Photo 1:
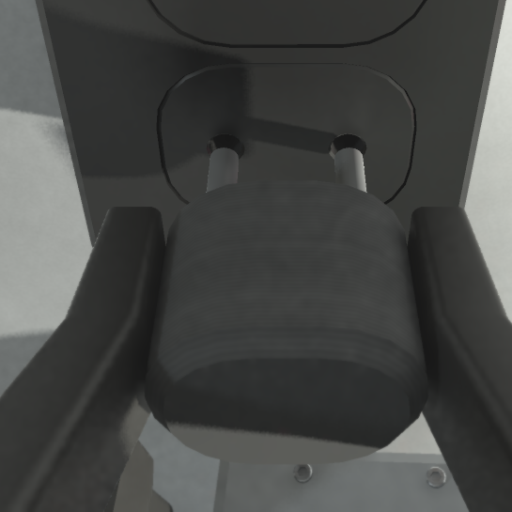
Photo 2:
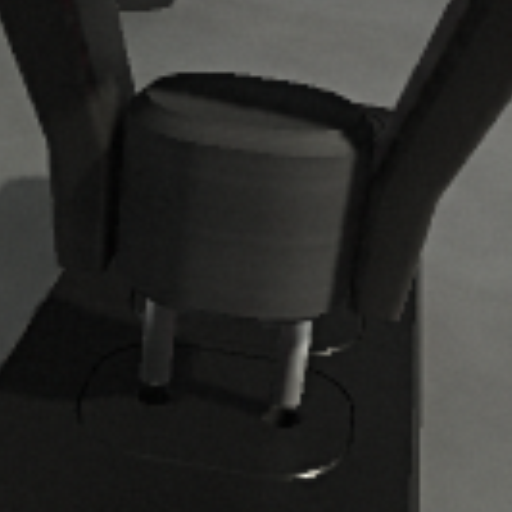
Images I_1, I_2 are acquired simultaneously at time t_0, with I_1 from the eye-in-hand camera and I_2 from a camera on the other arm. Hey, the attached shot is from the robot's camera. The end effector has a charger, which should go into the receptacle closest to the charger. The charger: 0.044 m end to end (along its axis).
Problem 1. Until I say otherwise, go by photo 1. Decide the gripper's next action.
It's lined up and straight, so guide it straight in.

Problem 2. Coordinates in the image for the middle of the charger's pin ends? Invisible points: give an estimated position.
(286, 156)

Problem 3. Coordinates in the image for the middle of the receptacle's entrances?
(286, 148)

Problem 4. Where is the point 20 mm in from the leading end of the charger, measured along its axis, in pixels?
(286, 253)

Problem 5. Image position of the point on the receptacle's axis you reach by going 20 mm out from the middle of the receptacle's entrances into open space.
(286, 242)

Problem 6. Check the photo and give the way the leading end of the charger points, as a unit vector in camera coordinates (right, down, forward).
[0.00, -0.65, 0.76]

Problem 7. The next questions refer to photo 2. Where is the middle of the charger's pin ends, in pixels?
(219, 391)

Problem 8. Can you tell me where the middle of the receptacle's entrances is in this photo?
(217, 405)

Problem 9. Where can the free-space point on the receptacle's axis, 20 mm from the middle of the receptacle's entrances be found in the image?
(232, 283)

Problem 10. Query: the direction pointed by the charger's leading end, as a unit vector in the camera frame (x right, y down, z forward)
[-0.11, 0.86, 0.50]

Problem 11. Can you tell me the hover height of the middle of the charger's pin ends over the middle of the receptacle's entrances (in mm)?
2.2

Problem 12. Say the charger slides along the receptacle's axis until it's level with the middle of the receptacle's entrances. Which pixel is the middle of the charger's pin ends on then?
(217, 404)

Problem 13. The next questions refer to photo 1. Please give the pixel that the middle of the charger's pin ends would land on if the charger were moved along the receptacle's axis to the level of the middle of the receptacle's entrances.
(286, 147)
